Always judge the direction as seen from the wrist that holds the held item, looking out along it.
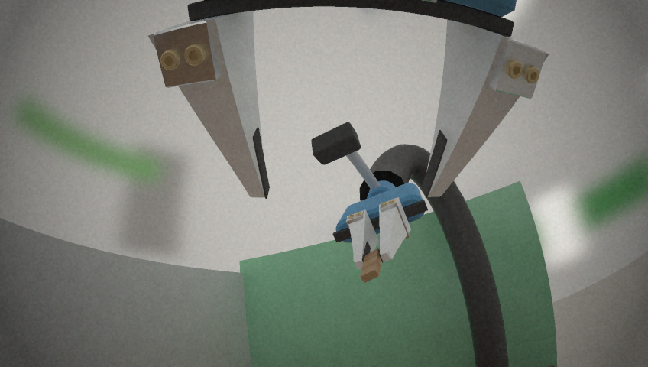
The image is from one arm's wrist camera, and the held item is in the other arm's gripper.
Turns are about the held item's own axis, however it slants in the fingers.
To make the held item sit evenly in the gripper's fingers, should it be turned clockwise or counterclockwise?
counterclockwise
